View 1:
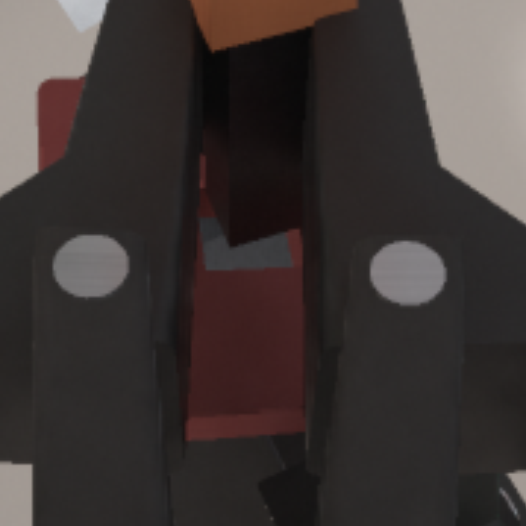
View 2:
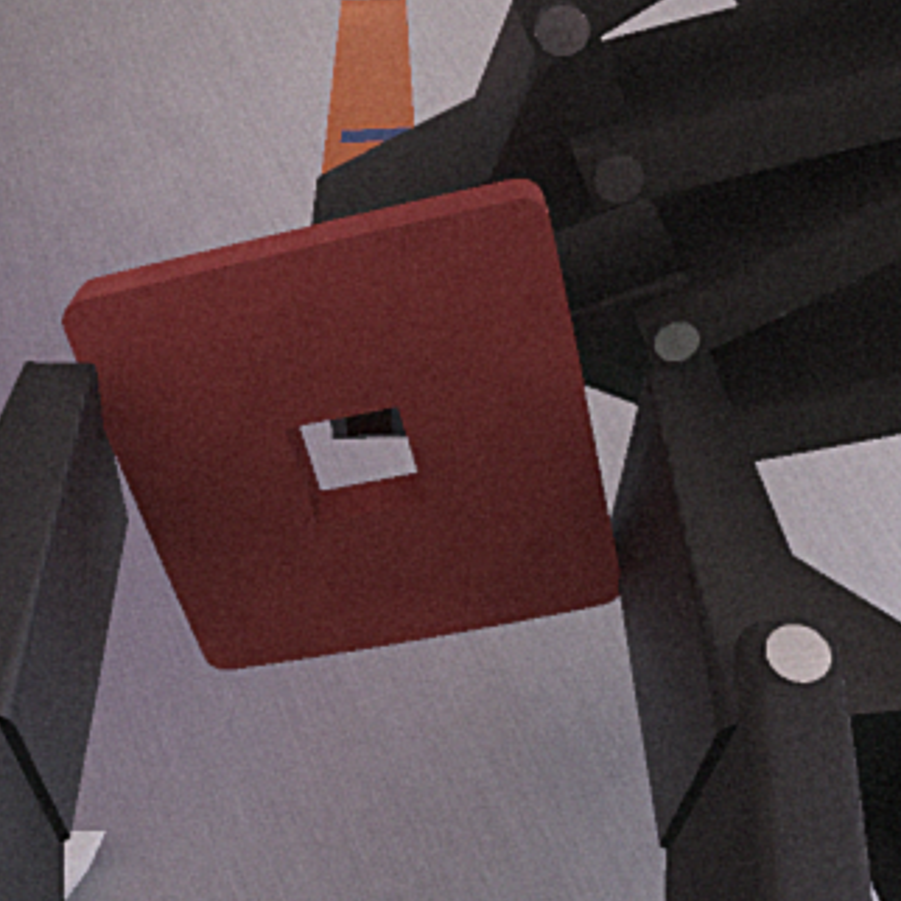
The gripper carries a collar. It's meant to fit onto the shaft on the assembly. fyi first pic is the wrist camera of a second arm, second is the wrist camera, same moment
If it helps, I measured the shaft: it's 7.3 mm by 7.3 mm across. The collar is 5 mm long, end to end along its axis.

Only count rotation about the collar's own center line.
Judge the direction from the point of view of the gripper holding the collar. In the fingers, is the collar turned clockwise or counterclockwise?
counterclockwise
